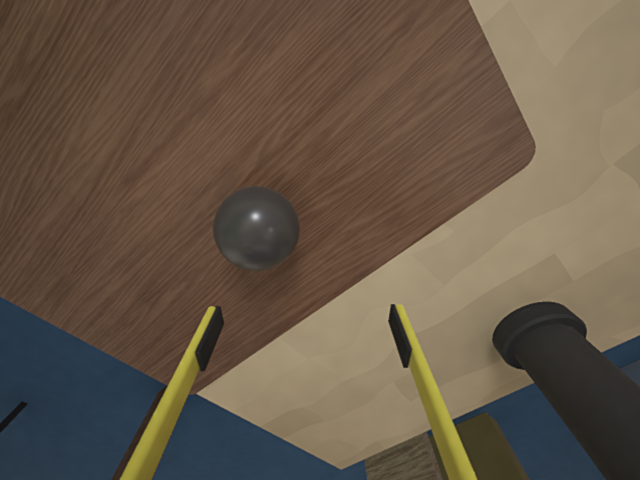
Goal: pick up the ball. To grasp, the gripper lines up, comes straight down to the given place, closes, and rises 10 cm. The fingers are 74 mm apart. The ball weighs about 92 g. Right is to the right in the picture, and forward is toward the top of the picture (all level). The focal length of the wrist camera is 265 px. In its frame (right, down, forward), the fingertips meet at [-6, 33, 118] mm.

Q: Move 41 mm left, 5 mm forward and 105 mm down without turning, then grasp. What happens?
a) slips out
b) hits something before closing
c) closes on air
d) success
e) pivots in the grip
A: d

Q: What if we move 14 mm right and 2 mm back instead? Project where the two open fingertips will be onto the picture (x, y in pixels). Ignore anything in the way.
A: [254, 317] and [418, 315]

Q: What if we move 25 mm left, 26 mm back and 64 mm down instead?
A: [221, 277] and [327, 276]

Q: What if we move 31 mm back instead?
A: [233, 361] and [381, 359]

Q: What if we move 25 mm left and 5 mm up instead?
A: [161, 322] and [334, 320]
